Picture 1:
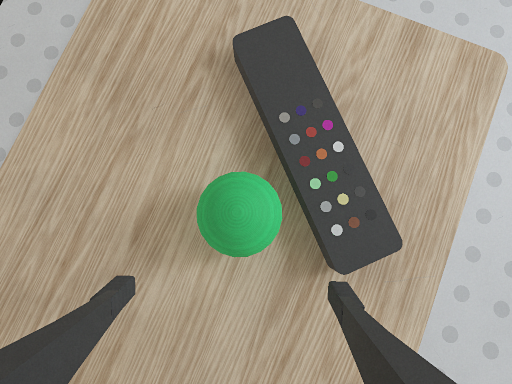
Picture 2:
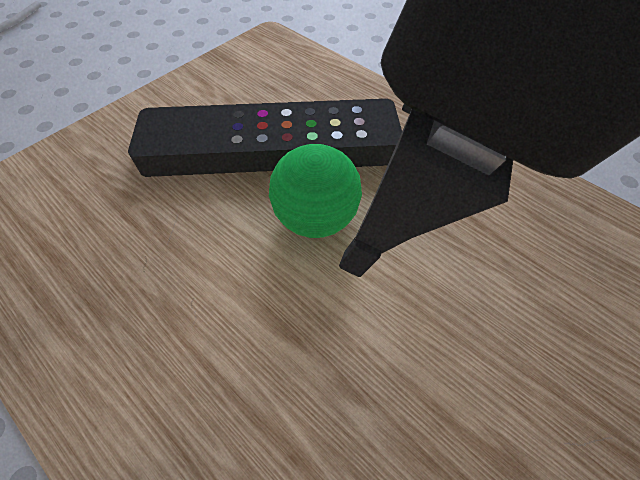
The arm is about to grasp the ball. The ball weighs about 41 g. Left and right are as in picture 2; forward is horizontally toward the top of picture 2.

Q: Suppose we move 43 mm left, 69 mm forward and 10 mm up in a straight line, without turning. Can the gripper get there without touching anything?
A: Yes
